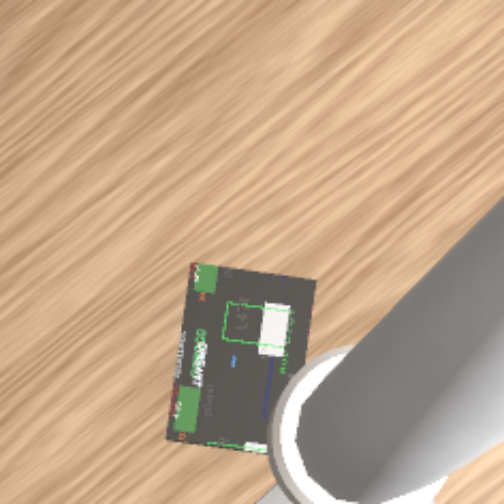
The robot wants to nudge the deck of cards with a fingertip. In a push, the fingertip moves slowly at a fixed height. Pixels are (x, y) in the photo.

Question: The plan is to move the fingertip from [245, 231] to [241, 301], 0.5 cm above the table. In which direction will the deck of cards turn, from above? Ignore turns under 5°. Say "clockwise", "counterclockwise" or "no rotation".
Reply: no rotation
